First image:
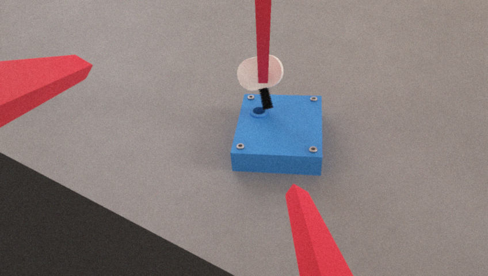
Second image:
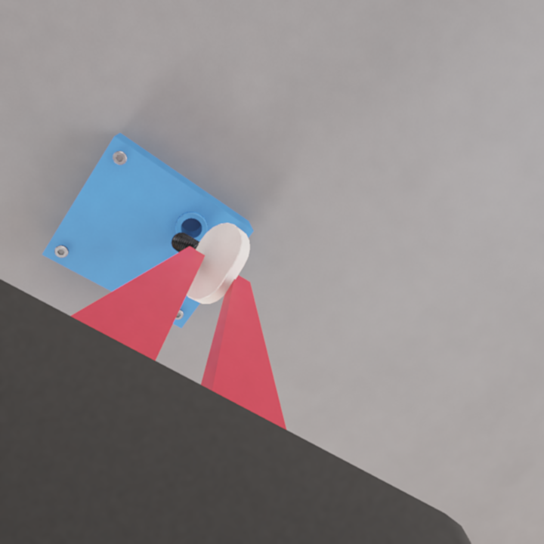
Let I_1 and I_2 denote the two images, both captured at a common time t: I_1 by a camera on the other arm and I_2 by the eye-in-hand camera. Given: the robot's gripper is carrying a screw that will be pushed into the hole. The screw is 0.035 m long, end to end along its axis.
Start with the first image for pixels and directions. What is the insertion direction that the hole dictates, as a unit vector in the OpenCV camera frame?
[0.06, 0.77, 0.64]
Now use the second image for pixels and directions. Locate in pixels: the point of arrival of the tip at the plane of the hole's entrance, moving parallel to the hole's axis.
[179, 238]
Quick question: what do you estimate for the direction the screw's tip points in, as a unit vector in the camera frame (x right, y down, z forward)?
[-0.67, -0.38, 0.64]
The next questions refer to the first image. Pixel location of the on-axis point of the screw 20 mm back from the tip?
[261, 79]
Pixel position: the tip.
[268, 108]
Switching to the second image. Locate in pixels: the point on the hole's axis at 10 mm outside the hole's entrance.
[191, 235]
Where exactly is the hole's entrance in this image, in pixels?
[191, 228]
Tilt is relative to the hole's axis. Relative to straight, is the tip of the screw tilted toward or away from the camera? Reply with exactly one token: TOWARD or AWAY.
TOWARD
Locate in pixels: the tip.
[179, 241]
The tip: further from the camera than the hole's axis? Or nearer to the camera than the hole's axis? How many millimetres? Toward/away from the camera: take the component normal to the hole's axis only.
further, 4.4 mm
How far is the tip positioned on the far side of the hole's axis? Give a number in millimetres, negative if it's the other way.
4.4
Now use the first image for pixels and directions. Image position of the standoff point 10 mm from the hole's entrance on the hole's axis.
[258, 98]
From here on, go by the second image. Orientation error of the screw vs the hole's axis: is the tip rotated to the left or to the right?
left
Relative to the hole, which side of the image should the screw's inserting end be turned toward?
Right
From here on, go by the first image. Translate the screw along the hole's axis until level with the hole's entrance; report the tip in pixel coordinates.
[268, 112]
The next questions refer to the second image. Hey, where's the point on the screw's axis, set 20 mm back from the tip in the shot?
[208, 258]
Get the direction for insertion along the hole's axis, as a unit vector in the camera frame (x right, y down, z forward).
[-0.18, -0.39, 0.90]
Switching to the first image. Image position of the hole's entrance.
[259, 110]
